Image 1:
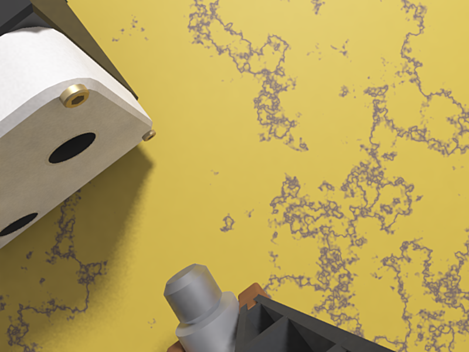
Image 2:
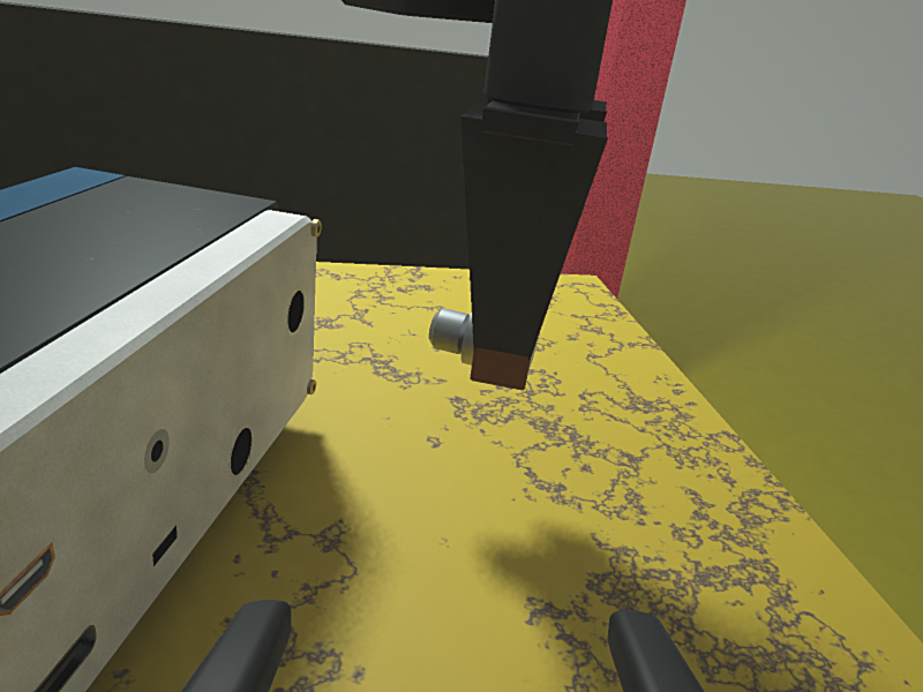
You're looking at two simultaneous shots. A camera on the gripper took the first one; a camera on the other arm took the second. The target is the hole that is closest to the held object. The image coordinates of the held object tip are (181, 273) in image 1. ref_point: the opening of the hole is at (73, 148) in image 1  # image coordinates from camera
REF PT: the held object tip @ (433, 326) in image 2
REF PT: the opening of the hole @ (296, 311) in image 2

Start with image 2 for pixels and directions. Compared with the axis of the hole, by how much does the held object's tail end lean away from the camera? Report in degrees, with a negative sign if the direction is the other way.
-5
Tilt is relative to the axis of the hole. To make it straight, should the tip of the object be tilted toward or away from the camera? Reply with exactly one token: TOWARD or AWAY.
TOWARD
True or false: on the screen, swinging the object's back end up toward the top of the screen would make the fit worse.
False
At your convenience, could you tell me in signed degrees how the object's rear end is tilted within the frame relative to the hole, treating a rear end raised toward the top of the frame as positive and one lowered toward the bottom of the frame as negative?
-3°
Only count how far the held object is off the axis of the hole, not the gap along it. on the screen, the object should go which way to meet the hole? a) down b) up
a
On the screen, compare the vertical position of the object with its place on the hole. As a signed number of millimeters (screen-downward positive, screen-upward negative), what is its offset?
-4 mm
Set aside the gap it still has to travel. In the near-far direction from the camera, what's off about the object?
It's too far from the camera.
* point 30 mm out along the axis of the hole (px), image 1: (130, 223)
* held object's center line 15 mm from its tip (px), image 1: (206, 315)
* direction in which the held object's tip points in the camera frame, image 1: [-0.52, -0.86, -0.01]
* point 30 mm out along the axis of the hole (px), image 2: (373, 325)
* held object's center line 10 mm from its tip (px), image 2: (459, 333)
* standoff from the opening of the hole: 52 mm
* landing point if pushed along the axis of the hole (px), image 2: (300, 302)
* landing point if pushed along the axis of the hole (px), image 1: (79, 139)
